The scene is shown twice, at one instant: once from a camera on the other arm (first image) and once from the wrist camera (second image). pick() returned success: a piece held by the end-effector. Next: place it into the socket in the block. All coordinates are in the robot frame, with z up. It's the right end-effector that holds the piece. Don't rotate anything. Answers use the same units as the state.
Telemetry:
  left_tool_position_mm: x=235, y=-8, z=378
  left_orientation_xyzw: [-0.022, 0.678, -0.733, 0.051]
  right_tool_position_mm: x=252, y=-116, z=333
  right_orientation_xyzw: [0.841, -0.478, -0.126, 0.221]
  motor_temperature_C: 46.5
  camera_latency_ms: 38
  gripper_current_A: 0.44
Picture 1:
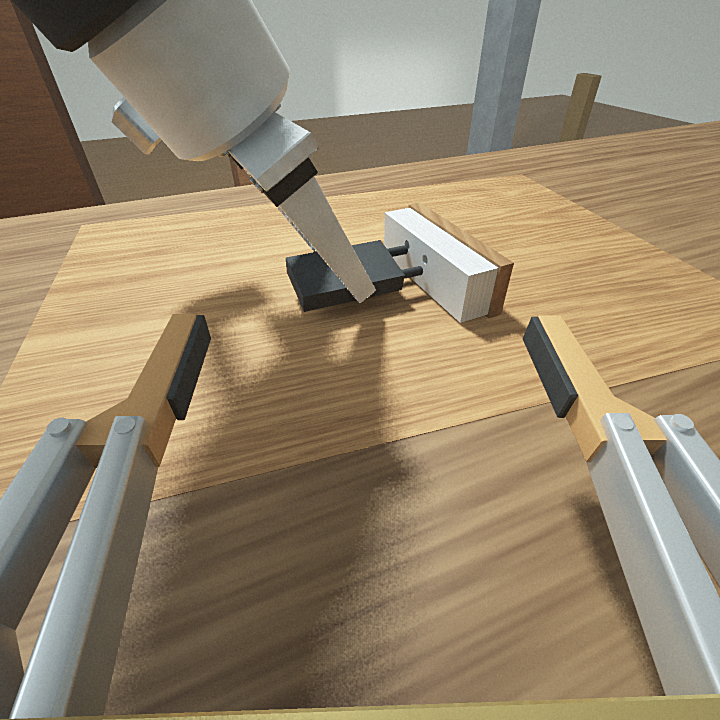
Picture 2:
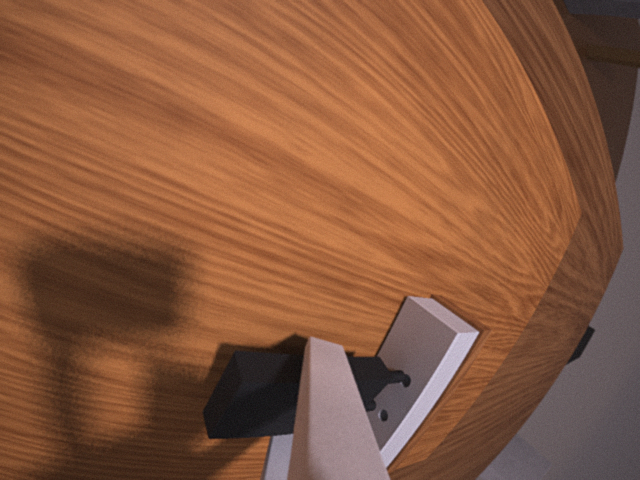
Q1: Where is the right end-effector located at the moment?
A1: x=252, y=-116, z=333
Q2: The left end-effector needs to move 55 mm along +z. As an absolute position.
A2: x=235, y=-8, z=433
